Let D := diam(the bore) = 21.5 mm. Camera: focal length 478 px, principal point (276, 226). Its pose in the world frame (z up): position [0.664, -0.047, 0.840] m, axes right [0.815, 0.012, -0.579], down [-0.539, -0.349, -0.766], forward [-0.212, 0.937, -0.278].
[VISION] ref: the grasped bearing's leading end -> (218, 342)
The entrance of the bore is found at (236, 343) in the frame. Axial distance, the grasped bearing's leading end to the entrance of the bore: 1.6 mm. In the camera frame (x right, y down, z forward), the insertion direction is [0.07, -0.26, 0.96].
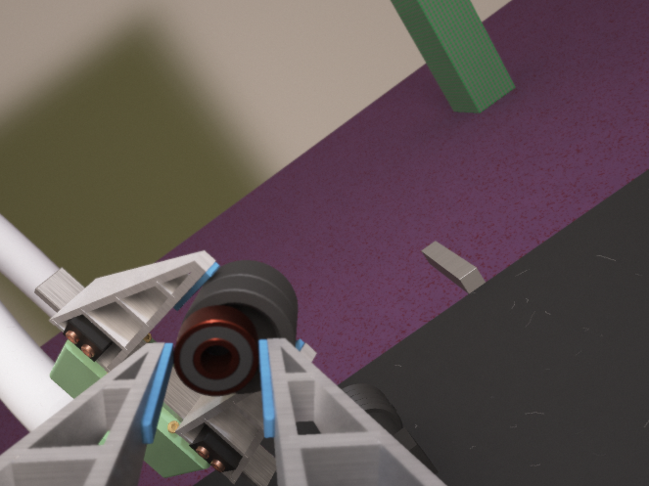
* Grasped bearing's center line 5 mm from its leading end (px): (217, 352)
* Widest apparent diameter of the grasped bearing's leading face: 81 px
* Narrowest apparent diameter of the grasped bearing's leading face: 72 px
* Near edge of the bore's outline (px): (249, 309)
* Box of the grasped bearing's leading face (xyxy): [177, 305, 258, 377]
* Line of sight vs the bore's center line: 30 degrees
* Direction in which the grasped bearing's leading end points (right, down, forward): [-0.07, -0.26, 0.96]
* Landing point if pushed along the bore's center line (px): (219, 339)
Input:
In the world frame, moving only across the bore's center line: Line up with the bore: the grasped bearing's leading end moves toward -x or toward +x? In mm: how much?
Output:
+x, 3 mm
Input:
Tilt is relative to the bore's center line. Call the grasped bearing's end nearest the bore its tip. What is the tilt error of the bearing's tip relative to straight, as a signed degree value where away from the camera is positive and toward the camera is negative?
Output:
+3°
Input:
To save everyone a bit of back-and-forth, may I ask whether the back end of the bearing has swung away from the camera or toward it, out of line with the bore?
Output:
Toward
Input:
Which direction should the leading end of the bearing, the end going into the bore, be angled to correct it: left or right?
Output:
right
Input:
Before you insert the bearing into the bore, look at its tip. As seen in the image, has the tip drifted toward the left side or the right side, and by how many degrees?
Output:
The left side, 8 degrees
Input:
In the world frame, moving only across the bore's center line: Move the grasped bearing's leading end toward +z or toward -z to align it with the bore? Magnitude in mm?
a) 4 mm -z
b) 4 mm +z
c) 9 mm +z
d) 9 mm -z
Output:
a
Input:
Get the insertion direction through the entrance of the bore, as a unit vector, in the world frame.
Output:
[0.00, 0.99, -0.11]
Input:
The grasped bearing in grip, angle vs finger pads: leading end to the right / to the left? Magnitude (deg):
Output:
0 degrees
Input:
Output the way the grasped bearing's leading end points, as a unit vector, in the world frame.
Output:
[-0.12, 0.99, -0.03]
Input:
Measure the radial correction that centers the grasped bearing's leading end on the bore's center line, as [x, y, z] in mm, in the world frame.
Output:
[3.1, -0.4, -3.7]
